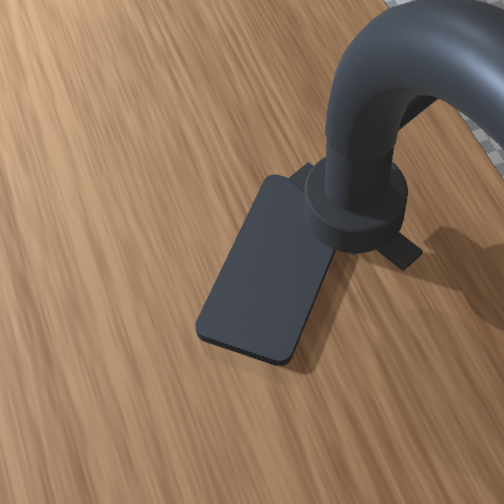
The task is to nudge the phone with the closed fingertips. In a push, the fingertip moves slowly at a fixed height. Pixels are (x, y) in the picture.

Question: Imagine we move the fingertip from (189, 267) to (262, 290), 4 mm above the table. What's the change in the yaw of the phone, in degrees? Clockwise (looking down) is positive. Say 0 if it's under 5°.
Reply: -24
